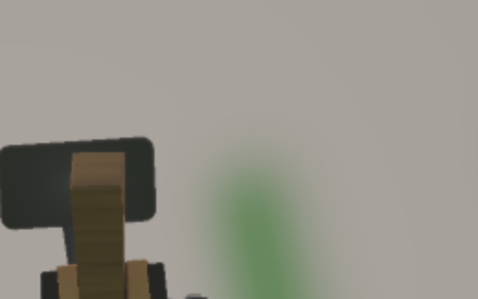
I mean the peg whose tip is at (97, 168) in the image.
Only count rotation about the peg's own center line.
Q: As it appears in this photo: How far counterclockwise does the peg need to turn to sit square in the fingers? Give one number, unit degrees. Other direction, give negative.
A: +6
